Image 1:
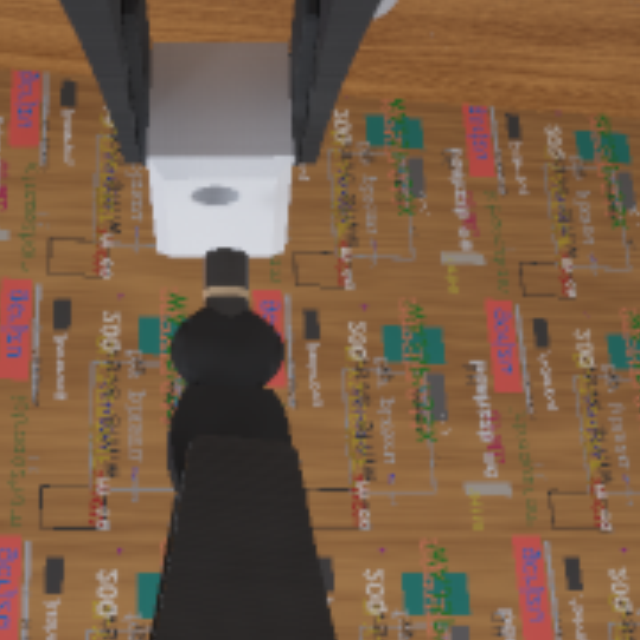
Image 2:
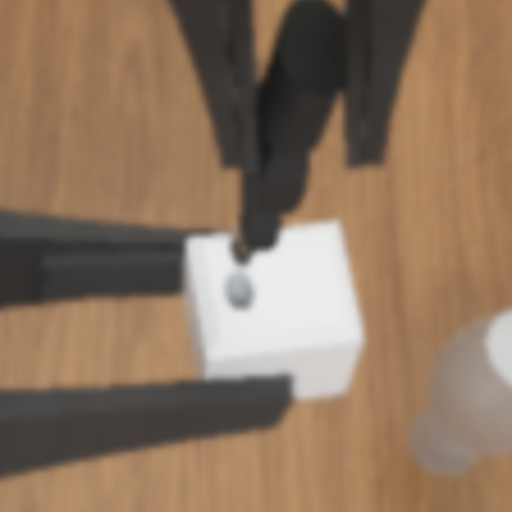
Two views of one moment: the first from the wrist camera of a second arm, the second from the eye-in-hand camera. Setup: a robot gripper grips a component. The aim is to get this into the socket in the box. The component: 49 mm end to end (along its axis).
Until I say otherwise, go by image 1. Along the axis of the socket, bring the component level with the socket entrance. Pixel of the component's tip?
(226, 197)
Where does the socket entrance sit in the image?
(216, 197)
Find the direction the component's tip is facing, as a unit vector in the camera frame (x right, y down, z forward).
[0.00, -0.93, 0.38]
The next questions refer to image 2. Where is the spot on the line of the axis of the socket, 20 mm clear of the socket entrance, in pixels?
(247, 227)
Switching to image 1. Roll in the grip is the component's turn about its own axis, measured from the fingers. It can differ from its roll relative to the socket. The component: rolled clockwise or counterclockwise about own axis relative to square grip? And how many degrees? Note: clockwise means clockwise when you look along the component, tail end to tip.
0°
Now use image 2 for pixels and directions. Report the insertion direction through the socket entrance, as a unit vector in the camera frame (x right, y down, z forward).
[-0.10, 0.38, 0.92]
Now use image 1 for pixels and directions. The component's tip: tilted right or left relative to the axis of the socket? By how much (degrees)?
0°
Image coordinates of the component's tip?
(226, 253)
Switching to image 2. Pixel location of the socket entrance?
(239, 290)
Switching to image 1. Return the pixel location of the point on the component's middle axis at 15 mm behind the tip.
(227, 351)
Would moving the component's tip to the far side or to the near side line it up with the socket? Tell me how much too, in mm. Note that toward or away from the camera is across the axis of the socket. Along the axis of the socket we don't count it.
0.0 mm
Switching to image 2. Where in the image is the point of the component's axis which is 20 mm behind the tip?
(267, 179)
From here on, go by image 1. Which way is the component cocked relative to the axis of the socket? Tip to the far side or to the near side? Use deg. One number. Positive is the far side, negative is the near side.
-7
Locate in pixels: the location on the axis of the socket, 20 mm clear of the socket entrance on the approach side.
(215, 313)
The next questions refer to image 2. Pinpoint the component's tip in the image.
(241, 250)
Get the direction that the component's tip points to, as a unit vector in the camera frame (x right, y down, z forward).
[-0.21, 0.39, 0.90]
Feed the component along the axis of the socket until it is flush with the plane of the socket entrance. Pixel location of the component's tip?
(238, 281)
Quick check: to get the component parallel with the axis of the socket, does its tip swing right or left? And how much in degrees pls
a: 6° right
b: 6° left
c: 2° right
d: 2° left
a
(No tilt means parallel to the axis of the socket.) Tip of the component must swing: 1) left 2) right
2
